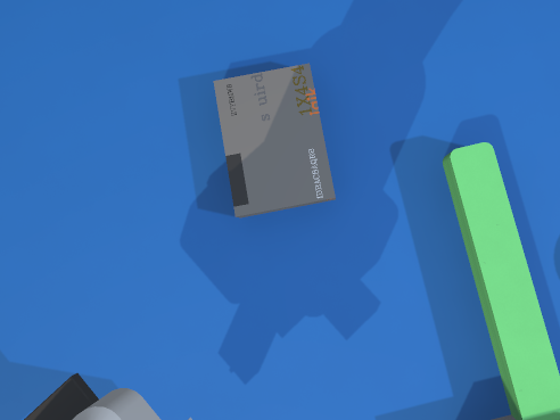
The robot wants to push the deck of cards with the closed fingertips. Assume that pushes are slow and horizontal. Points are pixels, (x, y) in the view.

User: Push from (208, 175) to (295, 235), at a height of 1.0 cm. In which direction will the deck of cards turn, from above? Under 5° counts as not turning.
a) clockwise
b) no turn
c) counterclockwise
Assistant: c
